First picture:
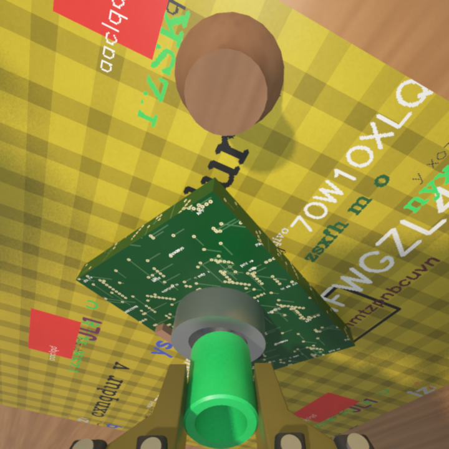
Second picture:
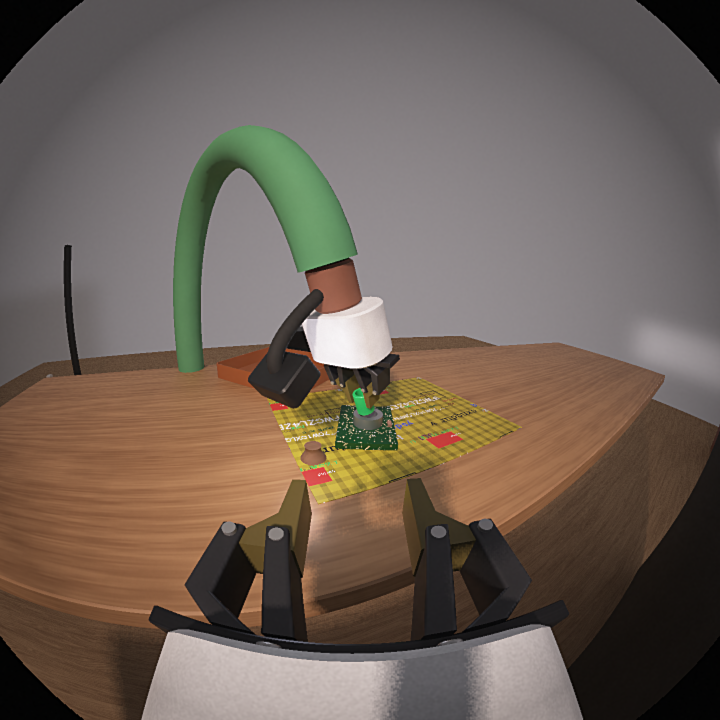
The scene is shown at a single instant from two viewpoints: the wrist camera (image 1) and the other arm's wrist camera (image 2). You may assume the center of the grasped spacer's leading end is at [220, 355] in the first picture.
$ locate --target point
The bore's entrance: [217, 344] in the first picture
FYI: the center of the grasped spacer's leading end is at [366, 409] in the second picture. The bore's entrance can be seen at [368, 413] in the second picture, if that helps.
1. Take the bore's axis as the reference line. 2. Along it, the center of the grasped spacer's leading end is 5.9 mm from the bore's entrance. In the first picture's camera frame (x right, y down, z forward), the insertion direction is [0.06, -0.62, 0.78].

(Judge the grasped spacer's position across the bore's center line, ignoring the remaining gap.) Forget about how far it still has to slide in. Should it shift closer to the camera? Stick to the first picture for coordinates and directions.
No

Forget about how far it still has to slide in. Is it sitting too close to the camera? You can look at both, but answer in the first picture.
Yes

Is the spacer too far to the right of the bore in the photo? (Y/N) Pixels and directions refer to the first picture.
Y

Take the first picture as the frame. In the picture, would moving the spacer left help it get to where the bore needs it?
Yes

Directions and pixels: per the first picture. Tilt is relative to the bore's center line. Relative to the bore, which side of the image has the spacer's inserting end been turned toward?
Left

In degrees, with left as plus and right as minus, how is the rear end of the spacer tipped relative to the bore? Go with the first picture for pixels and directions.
-3°

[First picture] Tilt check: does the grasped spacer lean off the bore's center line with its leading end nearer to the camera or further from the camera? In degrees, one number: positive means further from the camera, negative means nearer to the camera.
19

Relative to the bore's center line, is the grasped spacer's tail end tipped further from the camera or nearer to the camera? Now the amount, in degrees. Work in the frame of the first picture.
Nearer, 19 degrees

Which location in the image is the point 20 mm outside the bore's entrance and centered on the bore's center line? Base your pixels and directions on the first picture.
[213, 400]

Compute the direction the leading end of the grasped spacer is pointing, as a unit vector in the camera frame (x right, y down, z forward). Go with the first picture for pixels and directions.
[-0.02, -0.35, 0.94]

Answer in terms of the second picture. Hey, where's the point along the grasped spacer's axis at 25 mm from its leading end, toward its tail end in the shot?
[361, 392]

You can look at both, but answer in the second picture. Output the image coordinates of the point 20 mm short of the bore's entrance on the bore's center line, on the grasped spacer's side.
[368, 398]

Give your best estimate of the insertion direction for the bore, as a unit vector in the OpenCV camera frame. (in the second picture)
[-0.04, 0.96, 0.26]

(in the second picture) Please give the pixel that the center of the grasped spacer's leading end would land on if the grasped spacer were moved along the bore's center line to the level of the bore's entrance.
[365, 414]

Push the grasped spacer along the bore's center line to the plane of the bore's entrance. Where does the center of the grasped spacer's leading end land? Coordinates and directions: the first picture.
[221, 340]
